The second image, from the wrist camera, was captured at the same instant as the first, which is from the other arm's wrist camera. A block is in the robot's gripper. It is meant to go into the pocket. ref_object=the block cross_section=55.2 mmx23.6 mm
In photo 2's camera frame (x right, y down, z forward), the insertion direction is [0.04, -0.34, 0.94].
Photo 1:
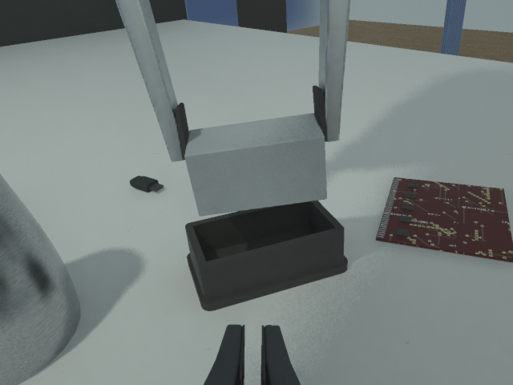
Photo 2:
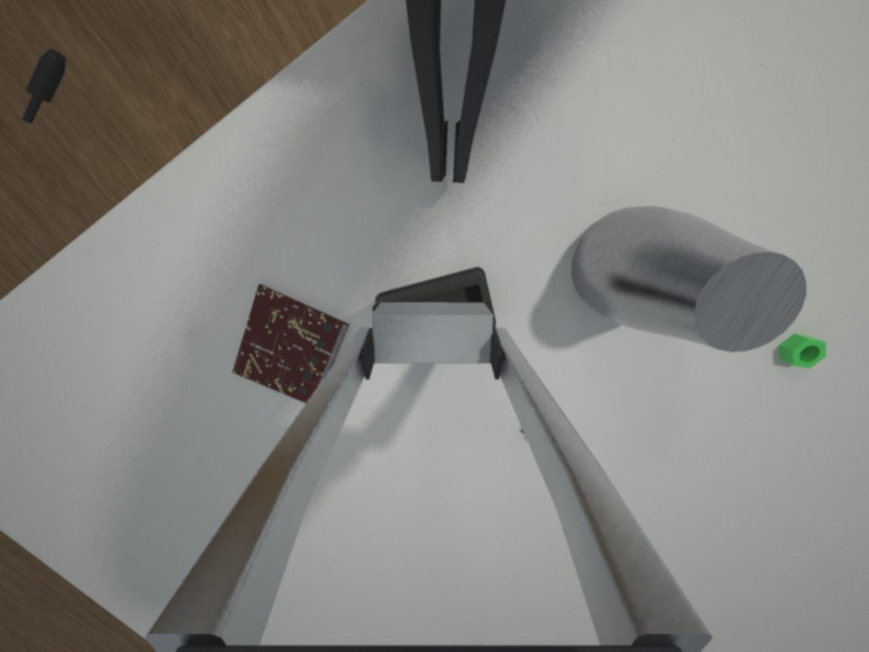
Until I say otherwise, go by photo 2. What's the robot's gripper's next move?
Tilt the block's rear end 2 deg left and 5 deg farther from the camera, pivoting on its leading end. Roll it 16 deg counterclockwise, as seen from its rear end. Move the block 6 mm farther from the camera. Then push it straight in.
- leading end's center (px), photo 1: x=261, y=193
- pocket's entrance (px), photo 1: x=262, y=226
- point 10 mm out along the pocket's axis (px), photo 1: x=260, y=209
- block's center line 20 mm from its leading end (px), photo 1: x=255, y=154
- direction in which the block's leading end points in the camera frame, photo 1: [0.12, 0.83, 0.55]
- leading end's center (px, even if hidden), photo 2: x=432, y=323
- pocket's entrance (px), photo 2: x=434, y=321
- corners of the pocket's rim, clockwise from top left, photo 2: x=378, y=309, x=479, y=283, x=490, y=332, x=394, y=355
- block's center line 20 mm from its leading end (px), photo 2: x=432, y=333
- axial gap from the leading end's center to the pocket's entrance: 22 mm
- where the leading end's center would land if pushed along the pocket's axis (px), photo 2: x=433, y=311
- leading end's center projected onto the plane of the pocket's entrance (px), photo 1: x=264, y=233
